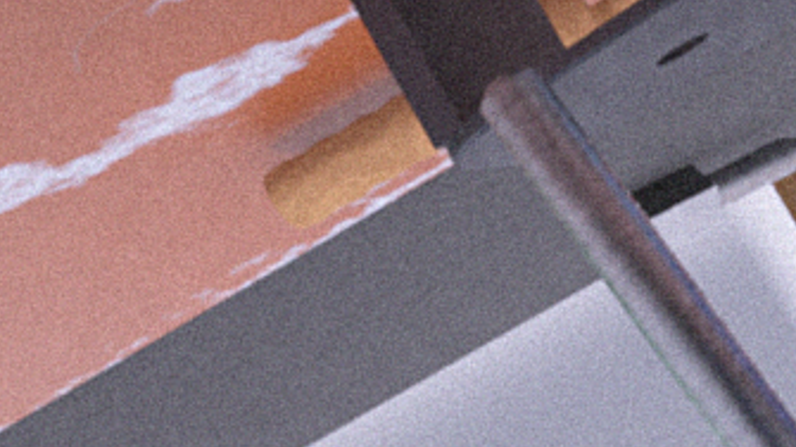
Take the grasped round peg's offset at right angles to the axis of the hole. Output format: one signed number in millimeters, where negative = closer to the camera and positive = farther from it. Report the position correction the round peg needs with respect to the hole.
24.5
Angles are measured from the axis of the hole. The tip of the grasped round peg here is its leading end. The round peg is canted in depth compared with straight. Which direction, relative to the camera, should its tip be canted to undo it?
Toward the camera
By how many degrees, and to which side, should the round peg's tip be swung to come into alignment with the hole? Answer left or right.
6 degrees, right
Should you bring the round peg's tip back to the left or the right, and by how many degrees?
The right, 6°
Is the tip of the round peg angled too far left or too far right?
Too far left
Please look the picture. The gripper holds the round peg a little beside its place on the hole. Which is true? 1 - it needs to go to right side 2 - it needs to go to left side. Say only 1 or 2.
1
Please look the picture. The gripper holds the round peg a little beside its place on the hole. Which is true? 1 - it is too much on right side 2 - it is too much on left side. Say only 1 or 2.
2
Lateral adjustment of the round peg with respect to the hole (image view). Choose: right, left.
Right
